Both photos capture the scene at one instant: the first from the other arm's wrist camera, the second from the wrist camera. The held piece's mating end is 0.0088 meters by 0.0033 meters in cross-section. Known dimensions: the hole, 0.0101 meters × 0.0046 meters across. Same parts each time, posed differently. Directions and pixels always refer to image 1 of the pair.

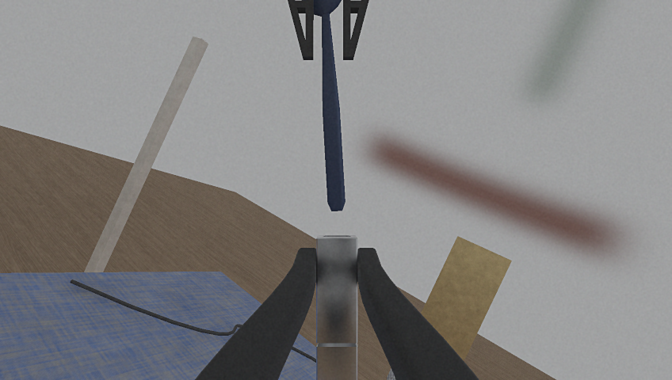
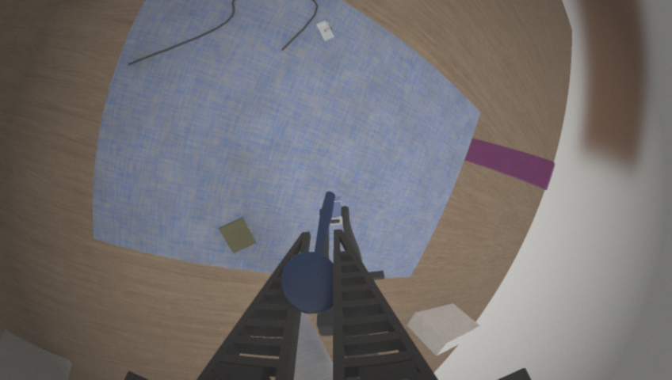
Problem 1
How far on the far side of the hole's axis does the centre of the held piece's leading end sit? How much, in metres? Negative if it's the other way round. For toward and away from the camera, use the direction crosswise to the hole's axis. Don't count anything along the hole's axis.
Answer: 0.0335
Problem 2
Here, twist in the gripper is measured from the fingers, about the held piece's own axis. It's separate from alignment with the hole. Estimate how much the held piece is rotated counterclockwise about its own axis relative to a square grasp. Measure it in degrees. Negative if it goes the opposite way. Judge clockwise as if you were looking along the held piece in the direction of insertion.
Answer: -24
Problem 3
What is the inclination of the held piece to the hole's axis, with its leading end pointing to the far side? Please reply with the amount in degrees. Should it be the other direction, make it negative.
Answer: -3
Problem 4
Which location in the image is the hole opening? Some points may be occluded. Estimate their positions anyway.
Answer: (337, 236)
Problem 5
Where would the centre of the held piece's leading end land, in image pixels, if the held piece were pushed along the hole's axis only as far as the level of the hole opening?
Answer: (336, 228)

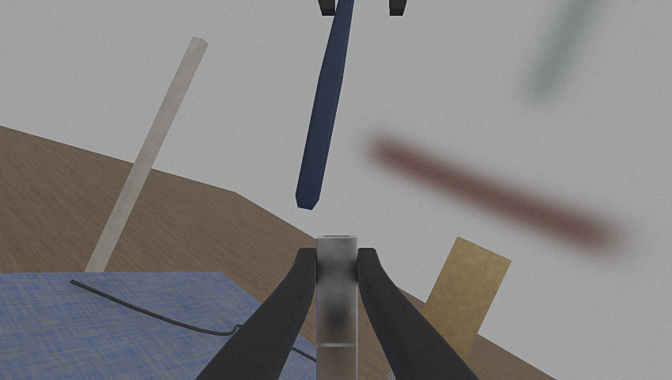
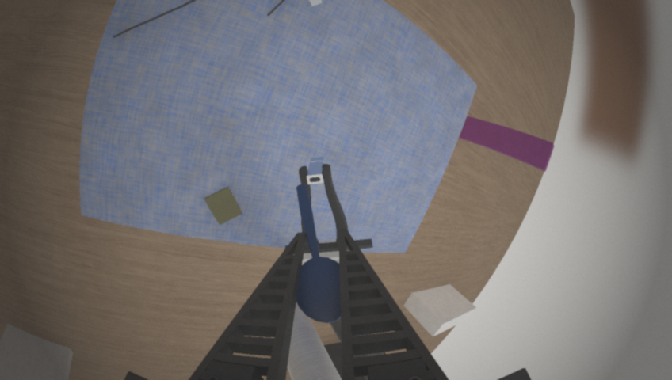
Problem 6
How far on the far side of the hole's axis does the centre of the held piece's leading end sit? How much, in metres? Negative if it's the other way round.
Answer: 0.0007
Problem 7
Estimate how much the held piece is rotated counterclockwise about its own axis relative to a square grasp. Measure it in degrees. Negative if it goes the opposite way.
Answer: 0
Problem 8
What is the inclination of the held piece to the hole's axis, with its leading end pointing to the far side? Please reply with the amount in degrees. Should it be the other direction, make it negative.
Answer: 1
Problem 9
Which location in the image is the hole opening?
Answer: (337, 236)
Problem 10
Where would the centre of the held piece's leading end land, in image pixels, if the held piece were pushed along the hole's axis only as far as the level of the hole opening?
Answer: (304, 236)

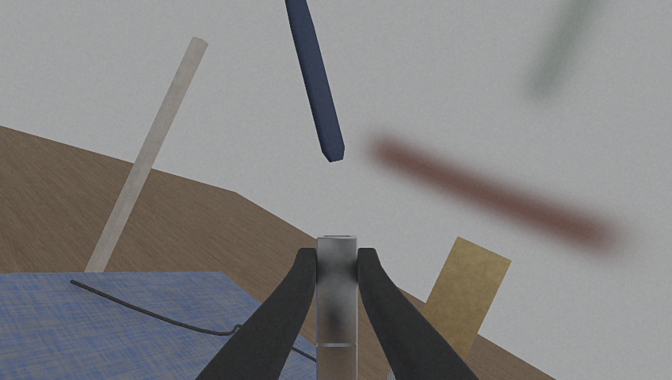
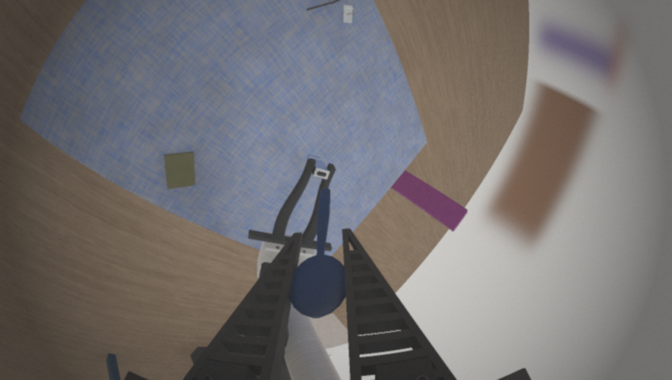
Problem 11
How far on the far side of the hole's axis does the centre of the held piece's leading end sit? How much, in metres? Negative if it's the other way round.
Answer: -0.0044
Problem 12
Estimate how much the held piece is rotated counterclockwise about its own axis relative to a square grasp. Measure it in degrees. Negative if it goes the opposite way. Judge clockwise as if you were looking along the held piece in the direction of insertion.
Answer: 0
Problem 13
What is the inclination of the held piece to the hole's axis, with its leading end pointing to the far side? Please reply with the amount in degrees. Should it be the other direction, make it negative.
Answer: 1
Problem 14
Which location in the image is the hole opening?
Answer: (337, 236)
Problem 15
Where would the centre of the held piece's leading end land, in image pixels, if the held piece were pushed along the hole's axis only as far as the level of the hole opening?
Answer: (336, 237)

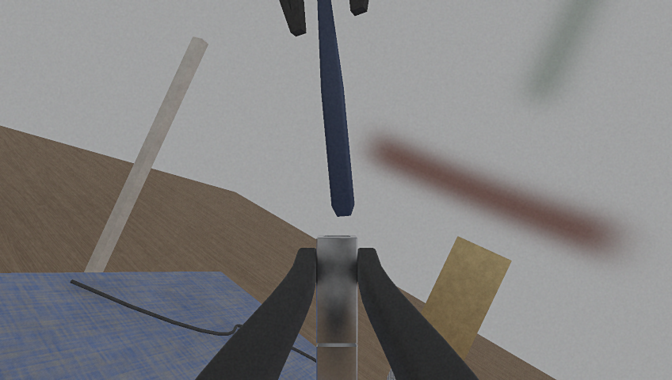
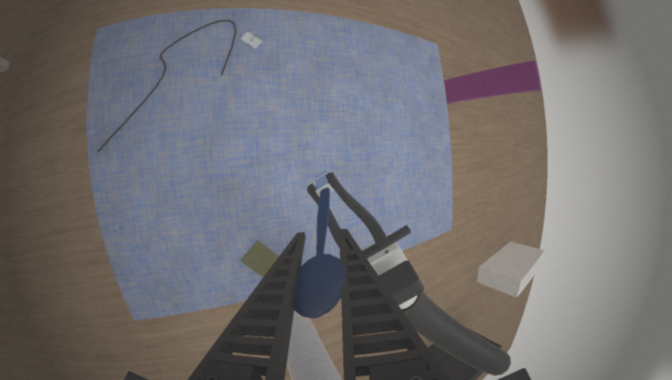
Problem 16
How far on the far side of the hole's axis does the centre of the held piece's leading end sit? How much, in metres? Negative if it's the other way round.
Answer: 0.0035
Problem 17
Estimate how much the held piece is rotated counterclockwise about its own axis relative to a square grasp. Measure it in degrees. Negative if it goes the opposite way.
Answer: 13
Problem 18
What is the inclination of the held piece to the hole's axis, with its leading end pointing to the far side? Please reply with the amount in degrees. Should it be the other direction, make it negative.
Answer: 0
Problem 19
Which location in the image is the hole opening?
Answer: (337, 236)
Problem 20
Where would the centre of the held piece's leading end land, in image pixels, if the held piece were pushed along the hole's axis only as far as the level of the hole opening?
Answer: (344, 235)
